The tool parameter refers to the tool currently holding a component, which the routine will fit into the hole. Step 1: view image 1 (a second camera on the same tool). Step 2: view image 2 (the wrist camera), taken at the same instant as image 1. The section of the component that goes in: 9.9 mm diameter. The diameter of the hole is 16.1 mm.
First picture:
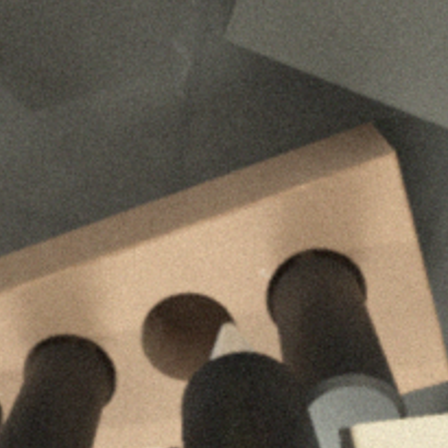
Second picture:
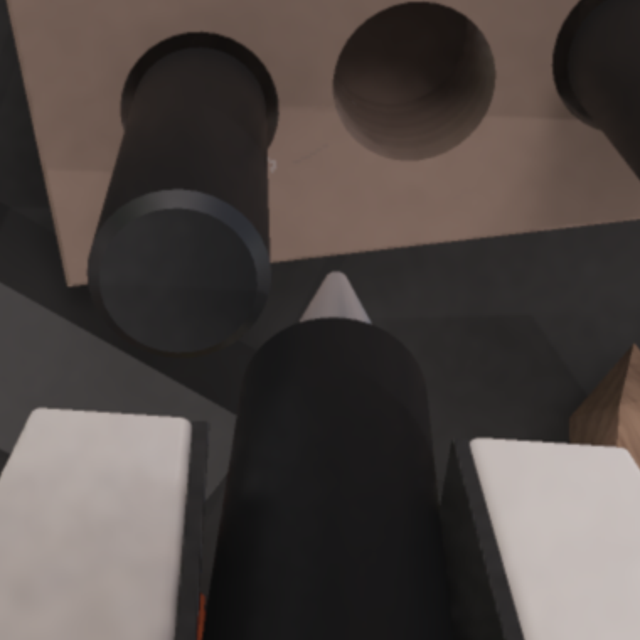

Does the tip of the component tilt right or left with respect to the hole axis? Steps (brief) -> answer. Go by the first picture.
Tip at (228, 330)
20 mm back along its center line: (241, 403)
If it were straight, that would be at (229, 404)
The difference has a component of 12.2 px right
At about 9.1 px/mm, that's 12.2 / 9.1 = 1.3 mm
Its tail end leans asin(1.3 / 20) = 4° that way, so its tip points left
Answer: Left
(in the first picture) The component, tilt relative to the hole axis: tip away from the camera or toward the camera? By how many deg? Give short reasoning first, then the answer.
If it were straight, the component would be seen about 24° from end-on
It's seen about 24° from end-on
Its tail end leans 24 - 24 = 0°
Answer: 0°
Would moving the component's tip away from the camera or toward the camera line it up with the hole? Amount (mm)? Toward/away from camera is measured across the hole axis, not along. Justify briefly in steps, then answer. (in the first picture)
The first picture: tip at (228, 330), hole at (189, 338)
The second picture: tip at (336, 282), hole at (413, 83)
Let g be the gap along the axis, d the offset away from the first picture's camera, and s the offset to the right in the first picture
s ≈ 5.7 mm
In the first picture it looks -1.5 mm out along the axis: 0.42 g + 0.91 d - 0.04 s = -1.5
In the second picture it looks 13.0 mm out along the axis: 0.3 g - 0.74 d - 0.6 s = 13.0
Solving: g = 24.0 mm, d = -12.5 mm
Answer: Away, 12.5 mm
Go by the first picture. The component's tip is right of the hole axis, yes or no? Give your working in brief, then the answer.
Tip at (228, 330), hole at (189, 338)
Gap along the axis ≈ 24.2 mm
Pushed straight in, it lands at (227, 267)
Its miss has a component of 35.4 px right
Scale that way ≈ 6.25 px/mm
Offset = 35.4 / 6.25 = 5.7 mm
Answer: Yes
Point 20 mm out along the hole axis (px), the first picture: (184, 396)
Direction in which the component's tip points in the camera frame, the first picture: [-0.03, -0.47, 0.88]
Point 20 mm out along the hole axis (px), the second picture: (439, 149)
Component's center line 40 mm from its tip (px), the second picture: (328, 560)
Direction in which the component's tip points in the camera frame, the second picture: [0.10, -0.47, 0.88]
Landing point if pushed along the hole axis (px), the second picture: (322, 184)
